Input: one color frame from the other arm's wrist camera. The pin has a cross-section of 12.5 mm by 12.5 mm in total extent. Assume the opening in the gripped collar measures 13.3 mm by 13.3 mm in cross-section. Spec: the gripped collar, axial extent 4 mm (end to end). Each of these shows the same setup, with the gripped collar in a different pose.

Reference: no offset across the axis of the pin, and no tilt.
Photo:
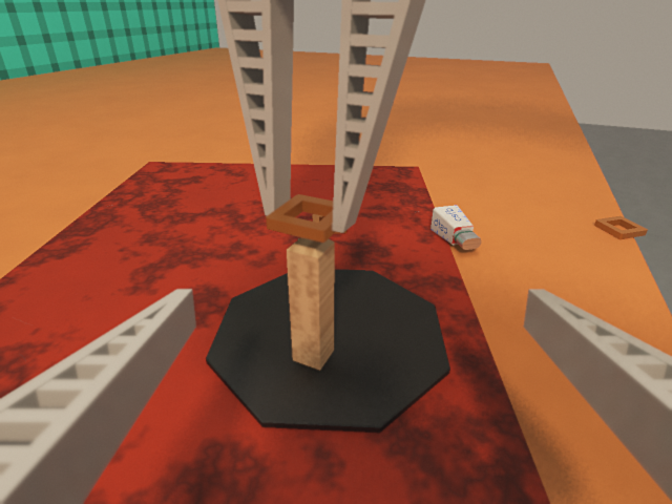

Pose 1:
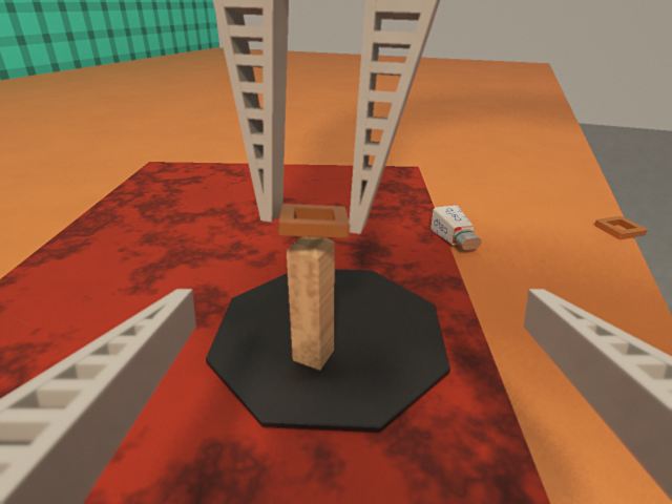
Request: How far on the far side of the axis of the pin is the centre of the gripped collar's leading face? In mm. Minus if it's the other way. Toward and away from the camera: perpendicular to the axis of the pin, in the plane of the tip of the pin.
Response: -5

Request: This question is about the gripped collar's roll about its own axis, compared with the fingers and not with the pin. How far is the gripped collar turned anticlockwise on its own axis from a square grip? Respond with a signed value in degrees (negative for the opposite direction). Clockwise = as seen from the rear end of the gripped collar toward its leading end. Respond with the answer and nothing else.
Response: 17.0

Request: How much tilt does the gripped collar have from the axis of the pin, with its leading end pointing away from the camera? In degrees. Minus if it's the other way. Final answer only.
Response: -9.1
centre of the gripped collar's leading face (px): (313, 226)
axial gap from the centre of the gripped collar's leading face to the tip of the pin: 8 mm

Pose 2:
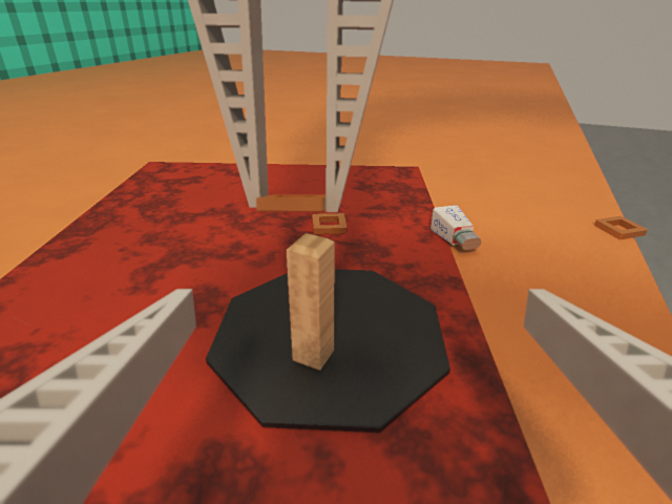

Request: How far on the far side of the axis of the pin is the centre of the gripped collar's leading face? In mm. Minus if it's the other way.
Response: 2

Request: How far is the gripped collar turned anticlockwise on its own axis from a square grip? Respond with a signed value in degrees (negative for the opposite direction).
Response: -0.5

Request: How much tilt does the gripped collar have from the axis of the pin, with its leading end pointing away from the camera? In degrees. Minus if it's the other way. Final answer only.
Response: -20.3
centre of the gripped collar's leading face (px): (296, 209)
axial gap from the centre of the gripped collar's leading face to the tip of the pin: 11 mm

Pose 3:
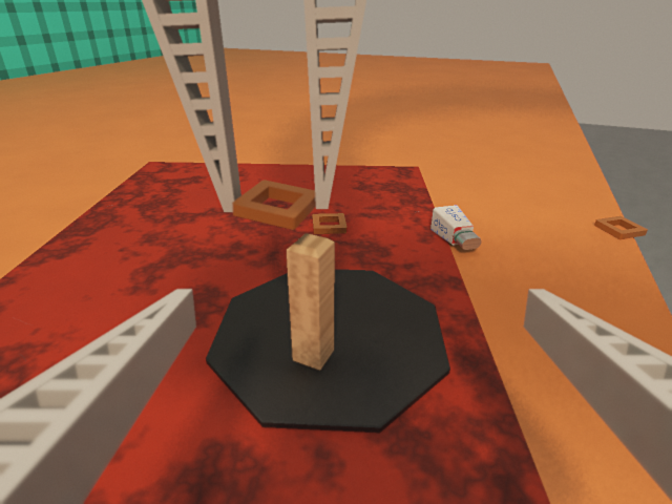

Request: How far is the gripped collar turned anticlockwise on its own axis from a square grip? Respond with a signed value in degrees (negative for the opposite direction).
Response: -19.2

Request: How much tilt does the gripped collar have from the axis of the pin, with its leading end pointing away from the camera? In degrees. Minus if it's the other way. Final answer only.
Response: 2.0
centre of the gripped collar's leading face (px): (277, 209)
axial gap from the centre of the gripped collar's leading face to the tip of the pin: 12 mm

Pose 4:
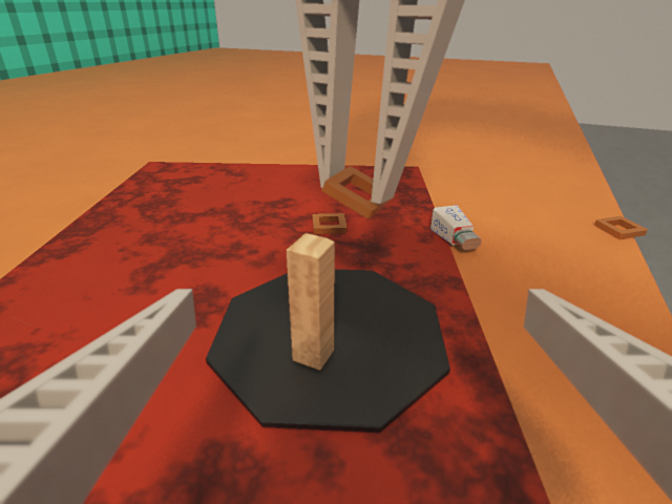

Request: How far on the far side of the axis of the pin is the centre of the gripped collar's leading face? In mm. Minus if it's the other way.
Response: 25

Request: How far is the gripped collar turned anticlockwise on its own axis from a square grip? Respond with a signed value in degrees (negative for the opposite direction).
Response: 7.4

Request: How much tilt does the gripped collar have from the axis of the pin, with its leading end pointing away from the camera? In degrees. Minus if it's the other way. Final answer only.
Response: 8.5
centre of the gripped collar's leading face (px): (356, 195)
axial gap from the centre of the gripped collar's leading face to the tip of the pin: 6 mm

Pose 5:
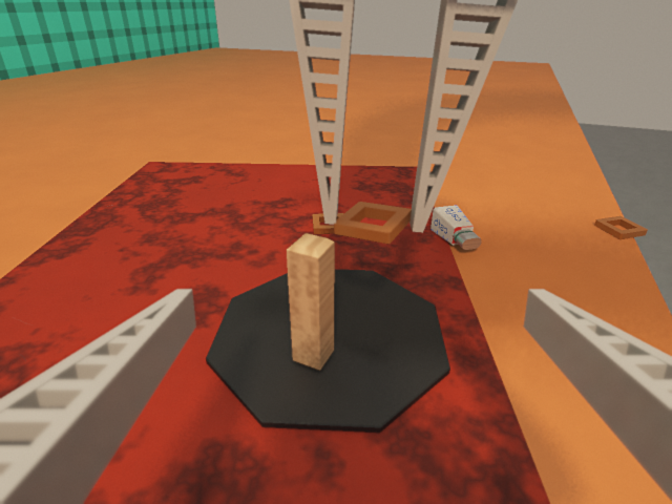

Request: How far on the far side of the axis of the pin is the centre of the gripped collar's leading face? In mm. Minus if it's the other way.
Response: 10

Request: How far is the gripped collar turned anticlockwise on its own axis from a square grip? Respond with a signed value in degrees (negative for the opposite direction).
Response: -25.1

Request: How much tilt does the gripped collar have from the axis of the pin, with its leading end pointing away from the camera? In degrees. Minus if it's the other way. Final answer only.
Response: -1.9
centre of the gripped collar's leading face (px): (373, 226)
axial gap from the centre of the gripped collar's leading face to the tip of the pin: 1 mm

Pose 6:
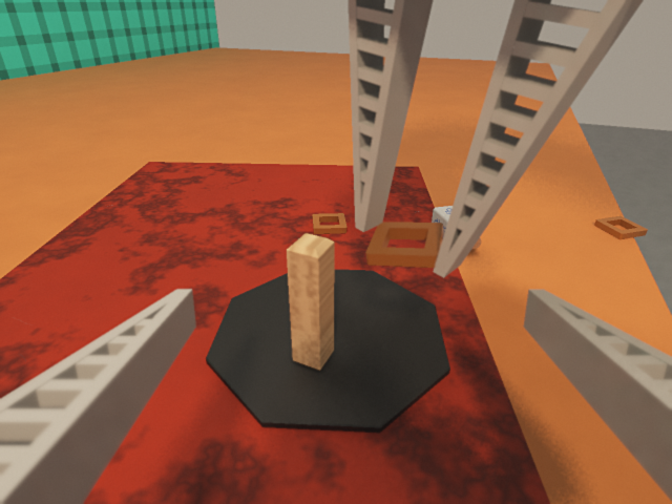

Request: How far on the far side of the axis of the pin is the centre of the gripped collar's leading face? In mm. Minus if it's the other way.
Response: -9

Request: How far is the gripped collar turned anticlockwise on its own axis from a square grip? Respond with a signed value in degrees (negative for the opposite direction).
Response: 27.4

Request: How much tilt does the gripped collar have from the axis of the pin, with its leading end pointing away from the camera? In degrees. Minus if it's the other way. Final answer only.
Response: -0.5
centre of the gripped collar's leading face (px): (406, 249)
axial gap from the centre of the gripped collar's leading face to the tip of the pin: 3 mm
